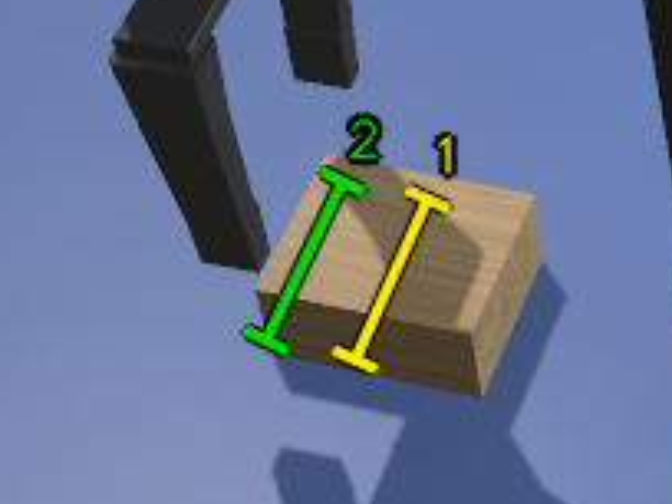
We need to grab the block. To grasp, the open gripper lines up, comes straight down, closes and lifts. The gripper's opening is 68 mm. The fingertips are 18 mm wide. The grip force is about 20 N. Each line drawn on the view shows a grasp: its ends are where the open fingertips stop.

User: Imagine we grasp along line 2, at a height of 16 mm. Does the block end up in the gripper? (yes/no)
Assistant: yes
